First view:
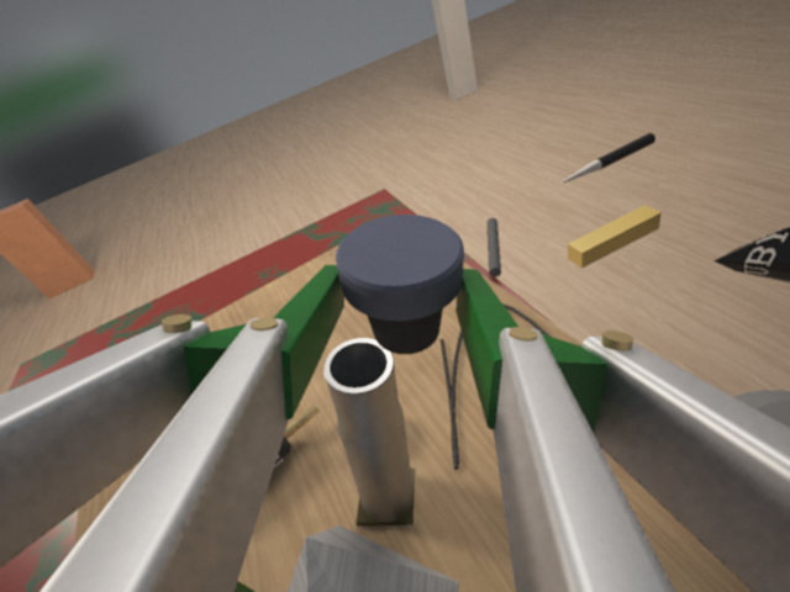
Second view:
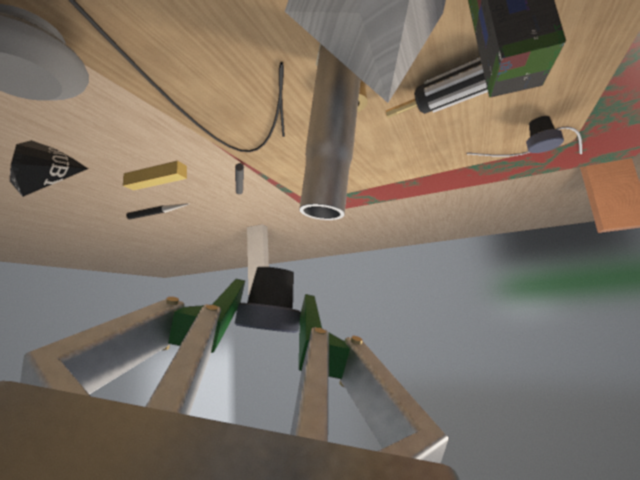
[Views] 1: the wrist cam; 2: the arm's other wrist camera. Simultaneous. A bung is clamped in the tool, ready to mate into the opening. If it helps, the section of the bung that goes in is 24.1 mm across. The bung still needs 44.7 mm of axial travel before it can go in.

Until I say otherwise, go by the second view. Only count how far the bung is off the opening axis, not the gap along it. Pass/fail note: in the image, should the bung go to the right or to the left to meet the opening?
To the right
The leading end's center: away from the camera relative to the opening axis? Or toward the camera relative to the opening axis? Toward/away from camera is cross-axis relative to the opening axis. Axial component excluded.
Toward
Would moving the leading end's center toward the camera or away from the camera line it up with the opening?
Away
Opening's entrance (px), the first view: [358, 363]
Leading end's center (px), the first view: [406, 329]
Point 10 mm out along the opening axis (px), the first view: [355, 348]
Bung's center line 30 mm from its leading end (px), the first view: [399, 250]
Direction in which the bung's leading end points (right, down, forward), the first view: [0.09, 0.76, 0.65]
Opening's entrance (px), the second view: [321, 212]
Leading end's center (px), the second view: [275, 270]
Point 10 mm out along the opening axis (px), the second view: [320, 227]
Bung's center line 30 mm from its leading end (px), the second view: [266, 326]
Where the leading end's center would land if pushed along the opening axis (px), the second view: [286, 194]
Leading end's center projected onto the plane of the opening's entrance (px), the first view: [414, 410]
